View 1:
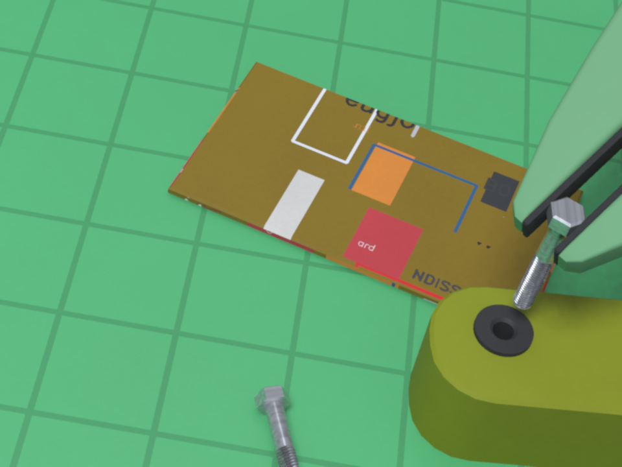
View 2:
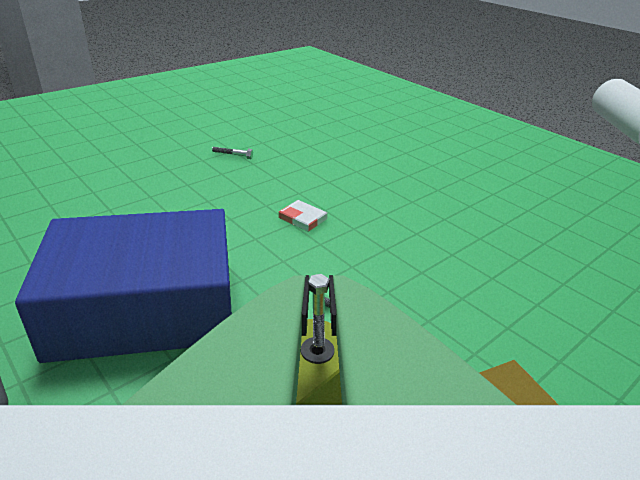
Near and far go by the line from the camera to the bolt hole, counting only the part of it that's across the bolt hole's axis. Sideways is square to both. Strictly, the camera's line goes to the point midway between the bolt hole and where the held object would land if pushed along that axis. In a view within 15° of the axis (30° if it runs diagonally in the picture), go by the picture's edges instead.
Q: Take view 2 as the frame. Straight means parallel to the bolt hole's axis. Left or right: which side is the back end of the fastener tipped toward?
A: Left

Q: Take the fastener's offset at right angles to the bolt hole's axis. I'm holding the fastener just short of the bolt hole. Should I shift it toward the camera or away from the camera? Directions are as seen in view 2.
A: I should shift it away from the camera.

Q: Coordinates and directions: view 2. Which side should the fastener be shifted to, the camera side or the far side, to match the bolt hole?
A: The far side, 3.2 mm.

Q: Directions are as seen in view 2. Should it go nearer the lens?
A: No
